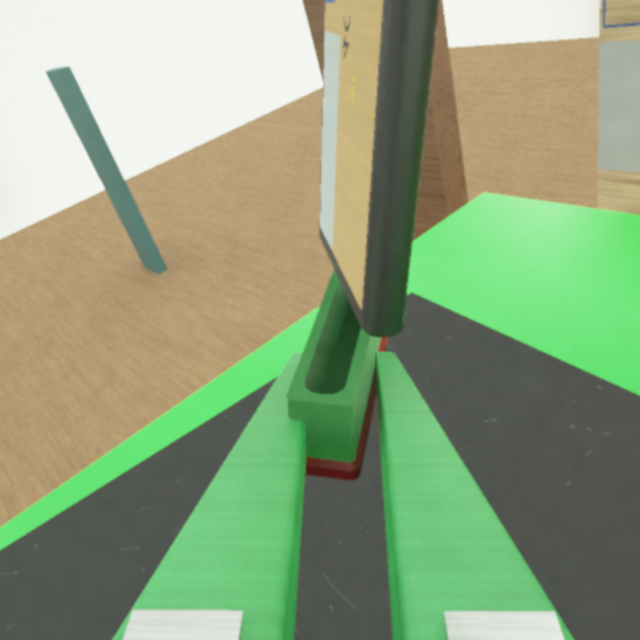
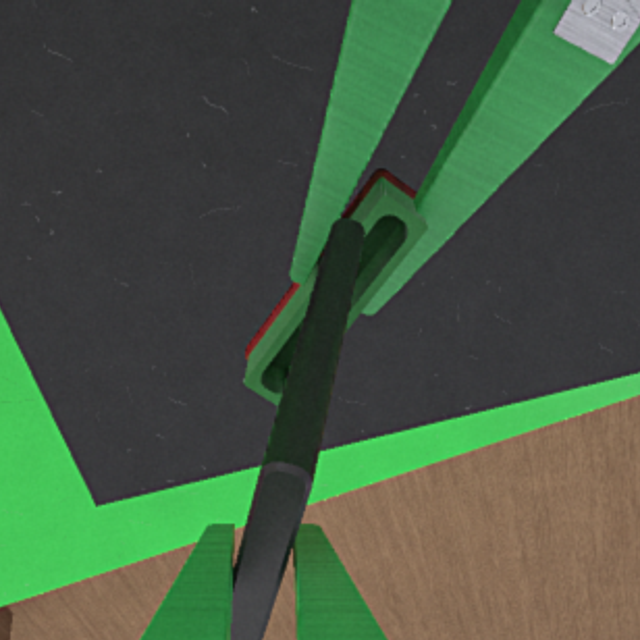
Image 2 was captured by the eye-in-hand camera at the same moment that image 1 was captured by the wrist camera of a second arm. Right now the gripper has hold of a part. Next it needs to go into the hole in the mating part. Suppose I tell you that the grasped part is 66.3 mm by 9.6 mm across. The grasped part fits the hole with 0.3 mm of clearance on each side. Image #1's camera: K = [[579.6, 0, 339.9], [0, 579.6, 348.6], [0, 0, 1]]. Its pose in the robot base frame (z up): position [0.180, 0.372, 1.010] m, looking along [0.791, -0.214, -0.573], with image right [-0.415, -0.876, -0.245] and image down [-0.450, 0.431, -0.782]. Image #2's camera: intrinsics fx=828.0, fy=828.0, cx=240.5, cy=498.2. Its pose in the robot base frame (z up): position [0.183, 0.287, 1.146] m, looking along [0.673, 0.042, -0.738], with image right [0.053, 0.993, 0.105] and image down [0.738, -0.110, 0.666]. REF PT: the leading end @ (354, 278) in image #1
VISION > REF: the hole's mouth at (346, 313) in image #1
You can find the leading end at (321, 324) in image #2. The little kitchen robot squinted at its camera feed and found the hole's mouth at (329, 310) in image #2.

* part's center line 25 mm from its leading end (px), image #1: (359, 185)
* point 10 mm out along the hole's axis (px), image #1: (345, 282)
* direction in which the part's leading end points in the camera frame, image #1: [-0.04, 0.86, 0.52]
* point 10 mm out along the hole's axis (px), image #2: (330, 323)
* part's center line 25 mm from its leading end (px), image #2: (310, 368)
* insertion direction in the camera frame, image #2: [0.09, -0.57, 0.82]
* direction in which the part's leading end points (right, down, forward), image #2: [0.20, -0.64, 0.74]
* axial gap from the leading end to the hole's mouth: 10.8 mm
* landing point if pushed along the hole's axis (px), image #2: (321, 310)
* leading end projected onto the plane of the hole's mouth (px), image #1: (354, 311)
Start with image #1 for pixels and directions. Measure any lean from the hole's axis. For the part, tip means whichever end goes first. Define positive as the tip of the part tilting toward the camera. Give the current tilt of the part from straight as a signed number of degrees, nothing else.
7.8
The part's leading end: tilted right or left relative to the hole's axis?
left
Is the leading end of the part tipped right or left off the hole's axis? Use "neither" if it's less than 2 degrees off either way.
left
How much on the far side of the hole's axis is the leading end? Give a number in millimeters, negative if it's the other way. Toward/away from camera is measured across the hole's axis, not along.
1.0
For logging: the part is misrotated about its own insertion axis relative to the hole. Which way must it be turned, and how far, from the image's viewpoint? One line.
clockwise 21.7 degrees
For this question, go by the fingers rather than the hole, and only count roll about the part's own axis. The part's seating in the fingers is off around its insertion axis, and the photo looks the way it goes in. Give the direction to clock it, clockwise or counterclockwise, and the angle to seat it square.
counterclockwise, 11.7°
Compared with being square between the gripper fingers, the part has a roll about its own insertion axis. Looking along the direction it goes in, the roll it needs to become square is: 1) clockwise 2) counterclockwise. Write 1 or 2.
2
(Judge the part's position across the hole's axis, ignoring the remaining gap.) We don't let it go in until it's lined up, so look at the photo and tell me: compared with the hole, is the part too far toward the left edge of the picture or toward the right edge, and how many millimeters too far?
Toward the right edge, 2.3 mm
